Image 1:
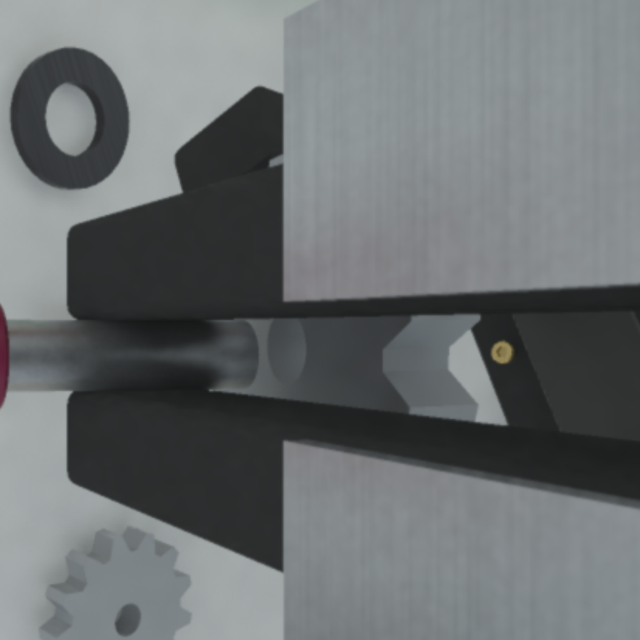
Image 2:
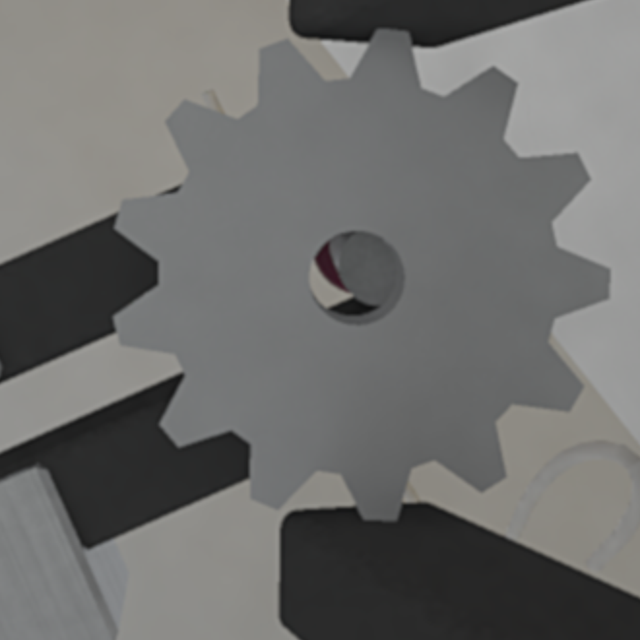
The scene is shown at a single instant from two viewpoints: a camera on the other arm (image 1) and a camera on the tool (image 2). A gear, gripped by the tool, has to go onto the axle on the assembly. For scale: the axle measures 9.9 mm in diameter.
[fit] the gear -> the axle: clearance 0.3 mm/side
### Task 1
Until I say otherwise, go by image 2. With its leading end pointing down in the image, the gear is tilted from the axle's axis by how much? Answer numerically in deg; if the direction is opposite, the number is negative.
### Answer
1
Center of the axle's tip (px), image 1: (242, 354)
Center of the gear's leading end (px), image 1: (285, 347)
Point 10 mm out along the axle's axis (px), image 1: (306, 354)
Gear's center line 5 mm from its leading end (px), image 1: (317, 346)
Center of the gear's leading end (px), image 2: (352, 272)
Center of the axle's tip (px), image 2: (379, 265)
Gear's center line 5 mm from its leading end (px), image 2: (354, 275)
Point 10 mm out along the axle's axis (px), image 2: (386, 272)
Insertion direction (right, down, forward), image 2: [0.07, -0.06, 1.00]
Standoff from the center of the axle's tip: 4.8 mm
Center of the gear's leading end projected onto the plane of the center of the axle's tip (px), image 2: (350, 268)
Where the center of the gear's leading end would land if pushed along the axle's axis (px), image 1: (253, 347)
